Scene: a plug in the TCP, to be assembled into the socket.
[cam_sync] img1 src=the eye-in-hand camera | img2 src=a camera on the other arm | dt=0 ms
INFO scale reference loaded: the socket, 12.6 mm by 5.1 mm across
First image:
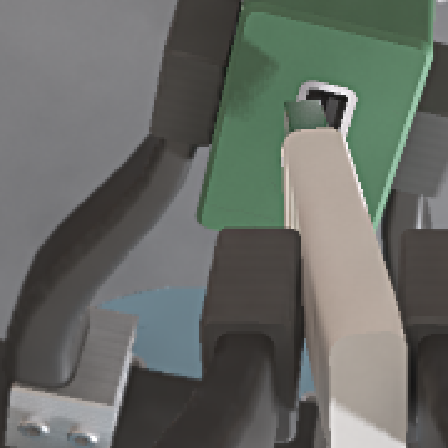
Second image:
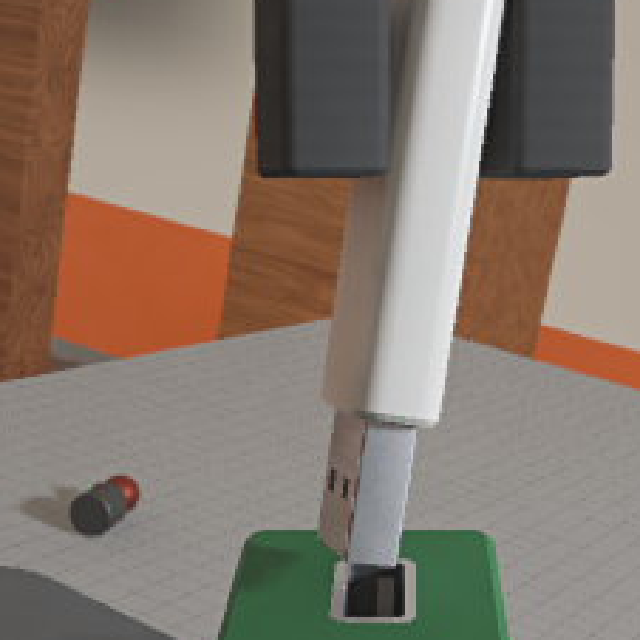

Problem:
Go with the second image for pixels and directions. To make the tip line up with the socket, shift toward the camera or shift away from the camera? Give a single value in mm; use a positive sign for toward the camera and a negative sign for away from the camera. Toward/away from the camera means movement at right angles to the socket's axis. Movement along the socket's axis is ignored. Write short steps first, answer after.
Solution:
The second image: tip at (354, 553), socket at (374, 589)
The first image: tip at (303, 143), socket at (318, 131)
Let g be the gap along the axis, d the offset away from the second image's camera, and s the offset to the right in the second image
s ≈ -1.7 mm
In the second image it looks 3.1 mm out along the axis: 0.93 g + 0.37 d = 3.1
In the first image it looks 1.7 mm out along the axis: 0.59 g - 0.8 d + 0.07 s = 1.7
Solving: g = 3.3 mm, d = 0.1 mm
So: +0.1

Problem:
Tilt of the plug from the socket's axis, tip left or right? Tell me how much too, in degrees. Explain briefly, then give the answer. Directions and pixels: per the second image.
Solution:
Tip at (354, 553)
30 mm back along its center line: (409, 198)
If it were straight, that would be at (350, 197)
The difference has a component of 59.1 px right
At about 12.38 px/mm, that's 59.1 / 12.38 = 4.8 mm
Its rear end leans asin(4.8 / 30) = 9° that way, so its tip points left
So: left, 9 degrees

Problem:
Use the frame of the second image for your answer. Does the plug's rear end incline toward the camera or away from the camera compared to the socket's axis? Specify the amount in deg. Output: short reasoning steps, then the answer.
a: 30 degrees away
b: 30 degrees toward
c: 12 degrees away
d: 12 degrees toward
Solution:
If it were straight, the plug would be seen about 69° from end-on
It's seen about 81° from end-on
Its rear end leans 81 - 69 = 12° away from the camera, so its tip points toward the camera
So: c

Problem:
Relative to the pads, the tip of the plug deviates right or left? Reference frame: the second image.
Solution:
left

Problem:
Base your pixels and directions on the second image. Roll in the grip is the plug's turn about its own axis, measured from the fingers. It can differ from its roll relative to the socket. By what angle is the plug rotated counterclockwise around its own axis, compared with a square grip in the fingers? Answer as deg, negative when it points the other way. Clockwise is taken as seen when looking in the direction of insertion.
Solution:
0

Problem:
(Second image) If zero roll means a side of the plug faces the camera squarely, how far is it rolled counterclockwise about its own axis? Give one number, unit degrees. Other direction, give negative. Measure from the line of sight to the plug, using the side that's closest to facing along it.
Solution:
+14

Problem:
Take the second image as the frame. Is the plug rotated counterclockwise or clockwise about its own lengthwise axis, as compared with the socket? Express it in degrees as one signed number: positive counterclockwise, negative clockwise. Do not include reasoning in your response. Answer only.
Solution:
+13

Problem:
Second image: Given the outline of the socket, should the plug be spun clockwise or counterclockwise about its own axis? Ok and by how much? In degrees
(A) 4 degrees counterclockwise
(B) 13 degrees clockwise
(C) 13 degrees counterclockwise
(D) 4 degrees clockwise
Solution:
B
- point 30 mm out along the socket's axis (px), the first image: (296, 295)
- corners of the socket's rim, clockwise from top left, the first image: (308, 86), (349, 95), (326, 174), (287, 165)
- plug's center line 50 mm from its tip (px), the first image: (364, 388)
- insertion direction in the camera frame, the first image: [0.04, -0.58, 0.81]
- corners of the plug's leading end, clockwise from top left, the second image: (315, 538), (364, 544), (397, 569), (343, 563)
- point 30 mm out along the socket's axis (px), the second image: (372, 238)
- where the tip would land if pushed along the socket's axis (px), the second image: (355, 589)
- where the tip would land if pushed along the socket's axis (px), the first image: (305, 127)

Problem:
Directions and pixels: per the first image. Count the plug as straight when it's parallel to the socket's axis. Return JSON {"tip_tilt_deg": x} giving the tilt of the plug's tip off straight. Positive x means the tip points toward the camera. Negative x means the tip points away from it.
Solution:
{"tip_tilt_deg": -11}

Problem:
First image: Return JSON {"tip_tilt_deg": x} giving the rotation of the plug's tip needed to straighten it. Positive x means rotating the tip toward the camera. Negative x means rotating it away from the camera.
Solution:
{"tip_tilt_deg": 11}

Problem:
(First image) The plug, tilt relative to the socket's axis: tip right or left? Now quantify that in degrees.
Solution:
left, 10 degrees

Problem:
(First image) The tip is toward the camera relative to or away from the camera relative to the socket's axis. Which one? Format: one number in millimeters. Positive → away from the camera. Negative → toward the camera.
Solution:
-0.3
